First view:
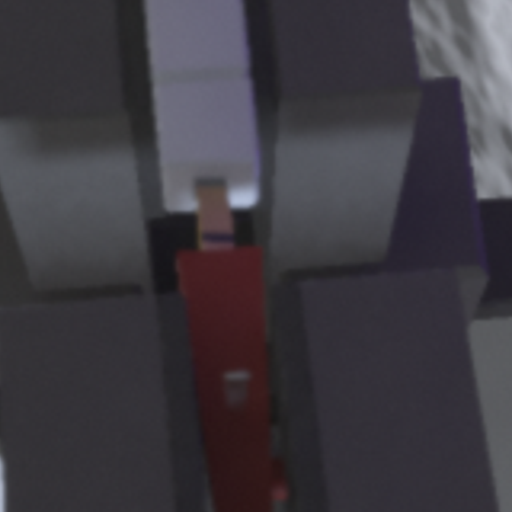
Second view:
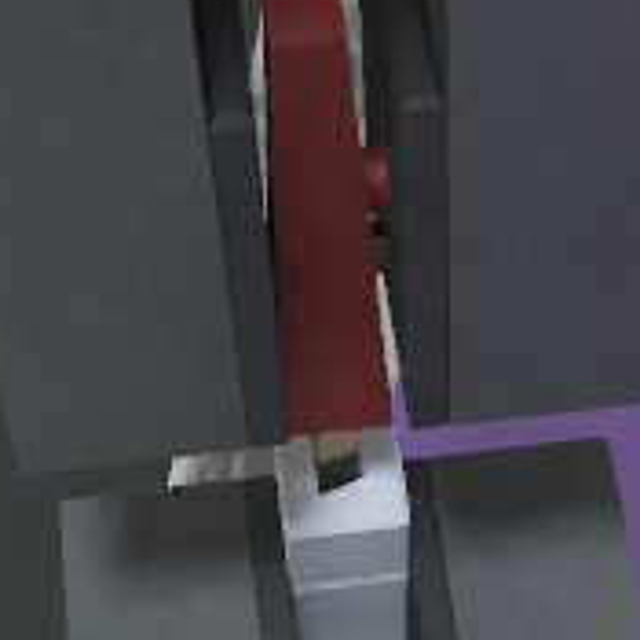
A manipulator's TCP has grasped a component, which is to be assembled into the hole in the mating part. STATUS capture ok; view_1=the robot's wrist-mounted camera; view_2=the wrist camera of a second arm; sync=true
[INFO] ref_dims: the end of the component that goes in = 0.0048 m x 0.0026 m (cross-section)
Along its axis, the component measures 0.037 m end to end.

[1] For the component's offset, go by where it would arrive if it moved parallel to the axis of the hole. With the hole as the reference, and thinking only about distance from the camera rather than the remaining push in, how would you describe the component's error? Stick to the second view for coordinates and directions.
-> Further from the camera than the target

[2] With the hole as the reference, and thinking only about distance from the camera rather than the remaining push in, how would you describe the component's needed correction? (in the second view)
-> Closer to the camera

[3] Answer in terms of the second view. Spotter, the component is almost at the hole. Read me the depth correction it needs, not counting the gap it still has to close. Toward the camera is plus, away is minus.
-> +1 mm

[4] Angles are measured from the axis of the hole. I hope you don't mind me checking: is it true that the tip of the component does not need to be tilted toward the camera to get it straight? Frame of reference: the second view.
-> Yes

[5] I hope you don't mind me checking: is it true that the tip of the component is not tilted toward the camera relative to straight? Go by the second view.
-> No

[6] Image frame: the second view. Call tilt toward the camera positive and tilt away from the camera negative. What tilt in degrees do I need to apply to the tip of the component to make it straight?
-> -2°
